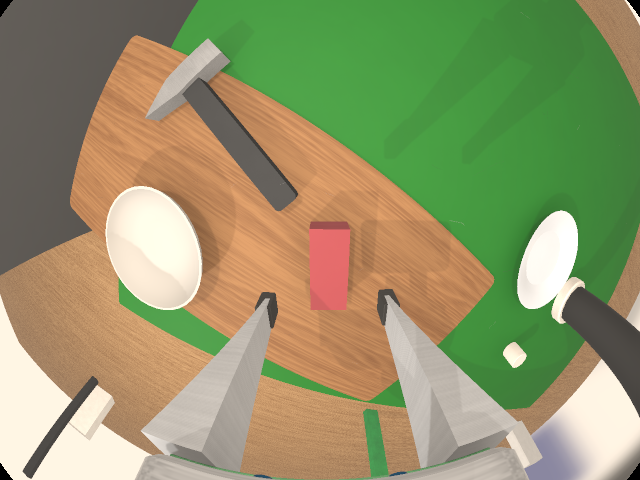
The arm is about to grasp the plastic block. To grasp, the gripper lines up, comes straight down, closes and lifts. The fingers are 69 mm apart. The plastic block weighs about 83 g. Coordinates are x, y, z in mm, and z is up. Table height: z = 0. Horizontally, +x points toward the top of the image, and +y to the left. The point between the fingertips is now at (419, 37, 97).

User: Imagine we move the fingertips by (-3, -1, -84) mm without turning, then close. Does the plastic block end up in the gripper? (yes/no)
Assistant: yes

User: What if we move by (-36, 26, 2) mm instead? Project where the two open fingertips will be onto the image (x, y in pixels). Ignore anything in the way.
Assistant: (248, 340) and (338, 342)

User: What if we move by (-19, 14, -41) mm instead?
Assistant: (271, 295) and (350, 293)
